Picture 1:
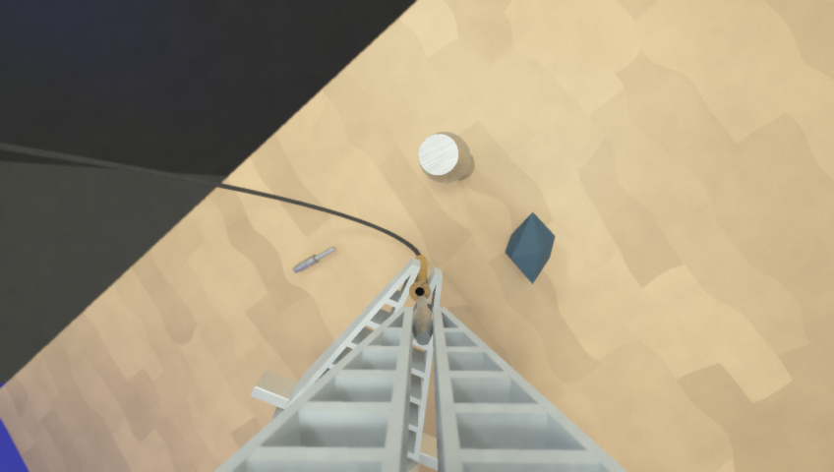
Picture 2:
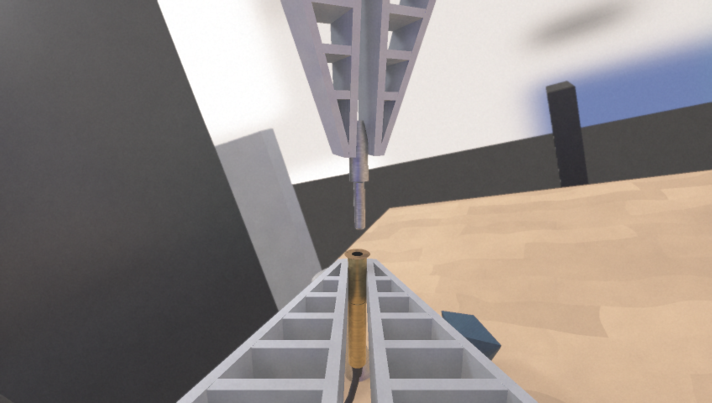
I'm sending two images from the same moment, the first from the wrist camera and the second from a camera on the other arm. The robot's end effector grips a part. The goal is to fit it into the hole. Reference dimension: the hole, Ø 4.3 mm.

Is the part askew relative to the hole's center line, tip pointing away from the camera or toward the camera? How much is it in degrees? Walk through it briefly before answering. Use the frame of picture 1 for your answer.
If it were straight, the part would be seen about 22° from end-on
It's seen about 18° from end-on
Its rear end leans 22 - 18 = 4° toward the camera, so its tip points away from the camera
Answer: 4° away
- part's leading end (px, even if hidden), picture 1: [422, 300]
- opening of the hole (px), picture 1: [419, 291]
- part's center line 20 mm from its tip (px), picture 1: [422, 317]
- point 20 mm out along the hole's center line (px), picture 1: [419, 310]
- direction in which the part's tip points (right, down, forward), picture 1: [0.00, -0.12, 0.99]
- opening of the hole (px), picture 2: [357, 253]
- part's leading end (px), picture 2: [360, 228]
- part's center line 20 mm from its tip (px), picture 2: [358, 175]
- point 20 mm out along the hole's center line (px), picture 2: [357, 202]
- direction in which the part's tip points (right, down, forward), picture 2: [0.02, 0.99, 0.15]
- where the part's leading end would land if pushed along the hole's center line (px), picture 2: [359, 253]
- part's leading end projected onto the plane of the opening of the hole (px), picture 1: [422, 291]
